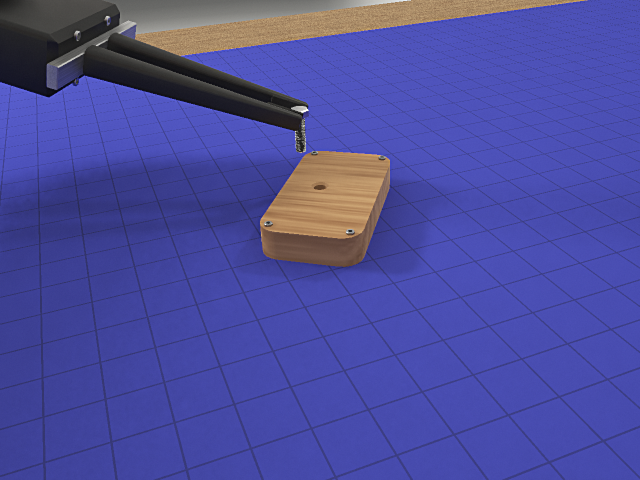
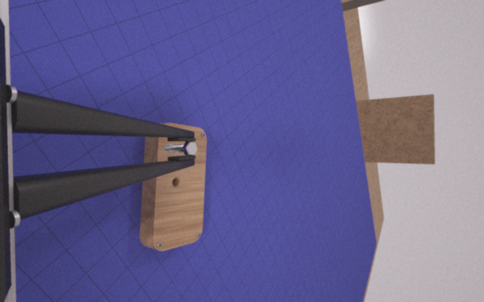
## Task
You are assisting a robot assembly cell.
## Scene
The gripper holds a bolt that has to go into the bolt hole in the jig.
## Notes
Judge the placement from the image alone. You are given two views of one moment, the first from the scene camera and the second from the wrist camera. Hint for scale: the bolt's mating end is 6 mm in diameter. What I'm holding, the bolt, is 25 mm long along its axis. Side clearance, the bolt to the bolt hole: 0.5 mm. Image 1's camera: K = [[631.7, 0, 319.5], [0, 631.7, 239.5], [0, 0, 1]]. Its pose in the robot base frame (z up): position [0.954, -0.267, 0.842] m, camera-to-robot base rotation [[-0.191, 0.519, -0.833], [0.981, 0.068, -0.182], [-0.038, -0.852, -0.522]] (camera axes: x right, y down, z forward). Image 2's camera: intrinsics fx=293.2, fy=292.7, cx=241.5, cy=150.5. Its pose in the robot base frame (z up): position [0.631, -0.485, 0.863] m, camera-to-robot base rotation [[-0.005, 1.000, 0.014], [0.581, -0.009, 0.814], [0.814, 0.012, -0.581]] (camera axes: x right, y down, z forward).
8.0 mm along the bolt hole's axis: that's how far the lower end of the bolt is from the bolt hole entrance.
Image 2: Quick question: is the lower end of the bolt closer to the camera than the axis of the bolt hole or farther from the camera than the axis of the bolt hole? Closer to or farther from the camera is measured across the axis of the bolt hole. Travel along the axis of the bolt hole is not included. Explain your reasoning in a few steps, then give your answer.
Image 2: tip at (167,148), bolt hole at (176,182)
Image 1: tip at (301,150), bolt hole at (320,185)
Let g be the gap along the axis, d the offset away from image 2's camera, and s the offset downward in image 2
s ≈ -24.9 mm
In image 2 it looks -9.6 mm out along the axis: 0.67 g + 0.74 d + 0.06 s = -9.6
In image 1 it looks 20.2 mm out along the axis: 0.89 g - 0.14 d - 0.43 s = 20.2
Solving: g = 7.8 mm, d = -18.0 mm
So: Closer
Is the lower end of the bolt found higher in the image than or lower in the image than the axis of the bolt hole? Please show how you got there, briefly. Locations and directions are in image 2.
Tip at (167,148), bolt hole at (176,182)
Gap along the axis ≈ 8.0 mm
Pushed straight in, it lands at (160,148)
Its miss has a component of 33.2 px up in the image
Scale that way ≈ 1.34 px/mm
Offset = 33.2 / 1.34 = 24.8 mm
So: Higher
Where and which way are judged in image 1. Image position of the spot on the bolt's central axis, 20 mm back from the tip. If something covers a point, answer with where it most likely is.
(299,117)
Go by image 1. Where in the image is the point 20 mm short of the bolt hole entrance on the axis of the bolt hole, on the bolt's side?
(318,151)
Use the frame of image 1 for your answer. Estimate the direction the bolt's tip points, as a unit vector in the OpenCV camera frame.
[0.03, 0.85, 0.52]
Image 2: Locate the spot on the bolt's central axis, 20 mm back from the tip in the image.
(187,148)
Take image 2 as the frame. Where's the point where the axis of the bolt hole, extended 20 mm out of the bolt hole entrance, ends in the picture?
(195,184)
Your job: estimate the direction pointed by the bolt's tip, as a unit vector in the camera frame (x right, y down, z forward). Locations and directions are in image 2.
[-0.82, -0.01, 0.57]
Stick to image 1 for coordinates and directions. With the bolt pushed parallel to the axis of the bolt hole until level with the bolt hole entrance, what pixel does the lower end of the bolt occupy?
(301,163)
